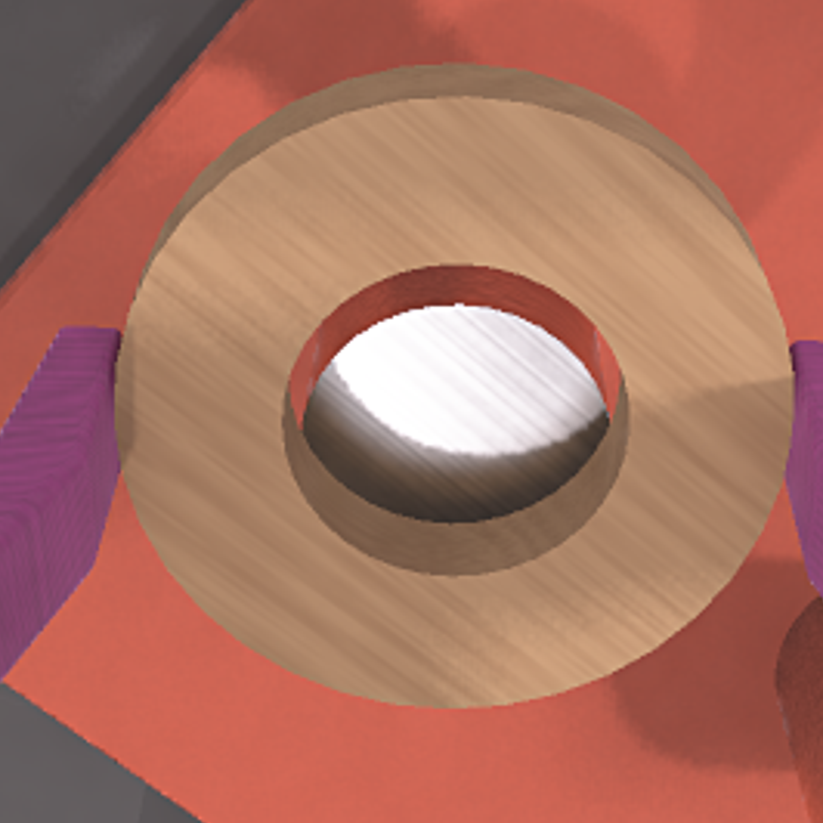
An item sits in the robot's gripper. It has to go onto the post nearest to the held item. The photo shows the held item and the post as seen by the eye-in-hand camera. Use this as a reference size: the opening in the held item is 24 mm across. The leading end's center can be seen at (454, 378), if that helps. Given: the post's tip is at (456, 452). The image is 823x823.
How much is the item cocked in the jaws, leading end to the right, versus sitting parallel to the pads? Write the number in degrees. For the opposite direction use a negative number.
-1
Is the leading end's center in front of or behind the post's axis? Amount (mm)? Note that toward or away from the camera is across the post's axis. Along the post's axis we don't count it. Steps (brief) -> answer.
Leading end at (454, 378), post at (456, 452)
Gap along the axis ≈ 2.9 mm
Pushed straight on, it lands at (455, 363)
Its miss has a component of 88.9 px toward the viewer
Scale that way ≈ 12.34 px/mm
Offset = 88.9 / 12.34 = 7.2 mm
=> in front, 7.2 mm
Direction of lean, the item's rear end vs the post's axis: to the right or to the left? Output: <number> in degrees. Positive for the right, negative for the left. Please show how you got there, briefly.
Leading end at (454, 378)
10 mm back along its center line: (457, 441)
If it were straight, that would be at (453, 435)
The difference has a component of 3.5 px to the right
At about 14.72 px/mm, that's 3.5 / 14.72 = 0.2 mm
Its rear end leans asin(0.2 / 10) = 1° that way, so its leading end points to the left
=> 1
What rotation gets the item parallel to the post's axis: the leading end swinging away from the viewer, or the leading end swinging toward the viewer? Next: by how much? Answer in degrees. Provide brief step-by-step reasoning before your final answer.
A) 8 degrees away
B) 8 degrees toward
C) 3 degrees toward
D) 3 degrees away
If it were straight, the item would be seen about 22° from end-on
It's seen about 25° from end-on
Its rear end leans 25 - 22 = 3° away from the viewer, so its leading end points toward the viewer
=> D
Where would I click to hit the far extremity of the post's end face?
(453, 589)
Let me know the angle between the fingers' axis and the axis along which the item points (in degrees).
6 degrees
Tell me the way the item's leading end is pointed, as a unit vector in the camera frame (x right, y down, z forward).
[-0.04, -0.46, 0.88]
